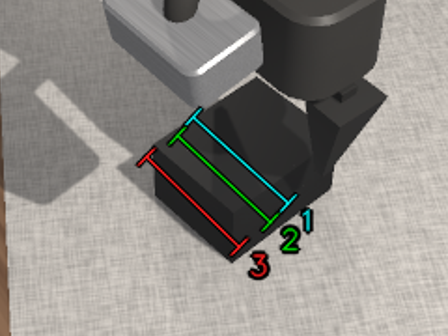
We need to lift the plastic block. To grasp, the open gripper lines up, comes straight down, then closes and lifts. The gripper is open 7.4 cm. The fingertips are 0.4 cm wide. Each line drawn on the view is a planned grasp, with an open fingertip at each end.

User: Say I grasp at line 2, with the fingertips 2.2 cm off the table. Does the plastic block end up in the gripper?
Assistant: Yes
